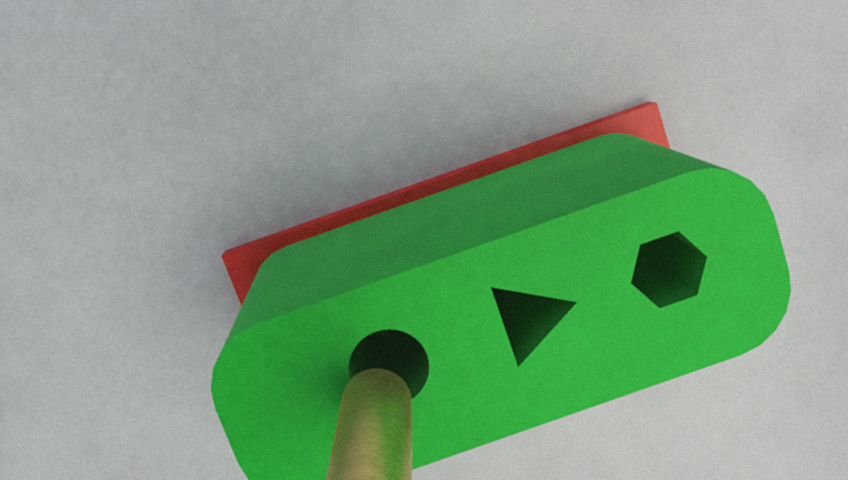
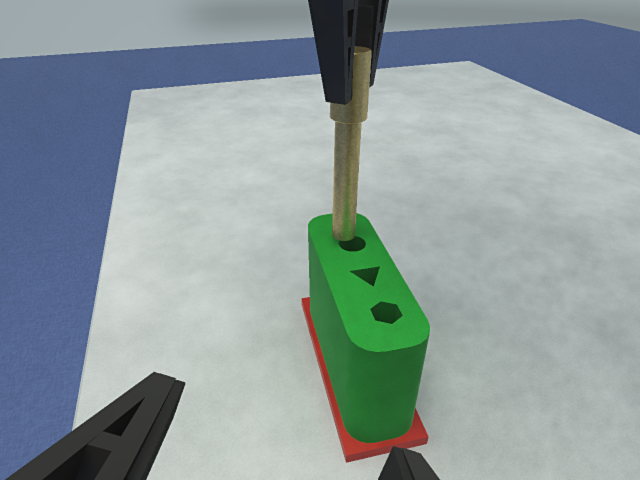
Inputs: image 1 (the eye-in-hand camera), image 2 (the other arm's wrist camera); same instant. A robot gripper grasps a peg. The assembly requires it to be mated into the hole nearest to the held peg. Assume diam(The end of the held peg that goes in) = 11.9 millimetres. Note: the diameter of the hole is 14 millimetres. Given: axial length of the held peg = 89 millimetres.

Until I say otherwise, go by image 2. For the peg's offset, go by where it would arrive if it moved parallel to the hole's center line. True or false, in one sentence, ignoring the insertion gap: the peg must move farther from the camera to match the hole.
False, it must not move farther from the camera.
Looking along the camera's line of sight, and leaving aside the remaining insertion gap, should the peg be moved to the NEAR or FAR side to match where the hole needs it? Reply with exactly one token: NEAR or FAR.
NEAR
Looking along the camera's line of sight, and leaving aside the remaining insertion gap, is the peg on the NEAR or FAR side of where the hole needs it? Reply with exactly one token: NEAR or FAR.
FAR
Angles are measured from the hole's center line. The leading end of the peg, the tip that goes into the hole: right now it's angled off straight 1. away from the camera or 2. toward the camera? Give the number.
2
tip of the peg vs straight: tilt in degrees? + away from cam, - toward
-3°
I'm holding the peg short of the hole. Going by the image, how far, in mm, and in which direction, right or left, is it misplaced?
4.6 mm, left
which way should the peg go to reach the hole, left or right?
right
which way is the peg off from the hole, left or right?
left
